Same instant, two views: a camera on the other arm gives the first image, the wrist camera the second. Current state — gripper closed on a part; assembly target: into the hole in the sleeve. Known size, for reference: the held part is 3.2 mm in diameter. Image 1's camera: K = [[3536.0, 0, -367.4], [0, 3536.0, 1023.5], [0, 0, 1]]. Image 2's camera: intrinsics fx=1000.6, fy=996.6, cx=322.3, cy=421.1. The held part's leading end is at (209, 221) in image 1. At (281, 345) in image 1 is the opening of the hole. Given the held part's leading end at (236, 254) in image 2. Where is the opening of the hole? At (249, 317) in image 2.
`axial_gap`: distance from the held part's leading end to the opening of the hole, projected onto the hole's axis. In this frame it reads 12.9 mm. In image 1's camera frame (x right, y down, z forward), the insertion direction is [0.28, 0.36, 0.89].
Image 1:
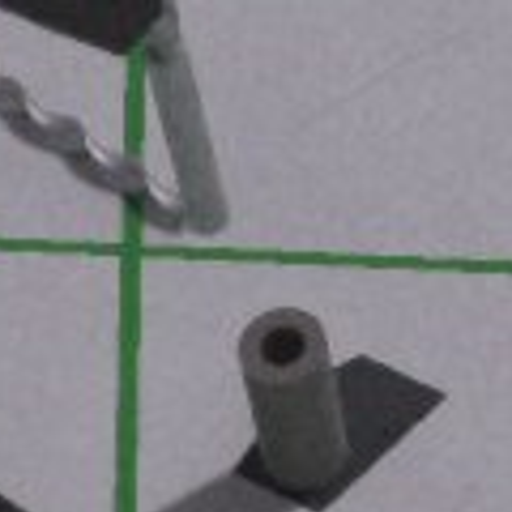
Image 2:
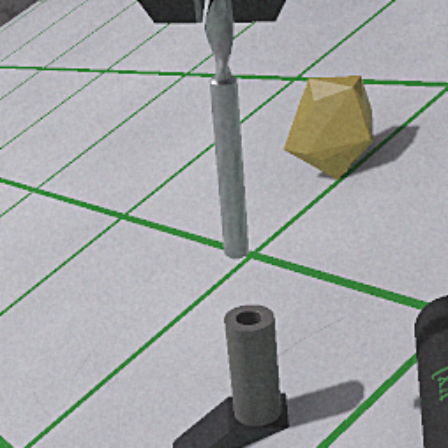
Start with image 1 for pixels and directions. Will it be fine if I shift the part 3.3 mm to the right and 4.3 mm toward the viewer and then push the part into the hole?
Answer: Yes. It's already straight, so go ahead.
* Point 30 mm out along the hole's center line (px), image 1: (233, 123)
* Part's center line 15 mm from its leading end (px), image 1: (179, 107)
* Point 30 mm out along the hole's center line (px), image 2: (230, 108)
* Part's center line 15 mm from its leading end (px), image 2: (228, 141)
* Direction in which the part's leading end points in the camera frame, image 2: [0.02, 0.79, 0.61]
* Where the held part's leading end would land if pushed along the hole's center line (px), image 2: (244, 338)
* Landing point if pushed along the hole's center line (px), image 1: (231, 312)
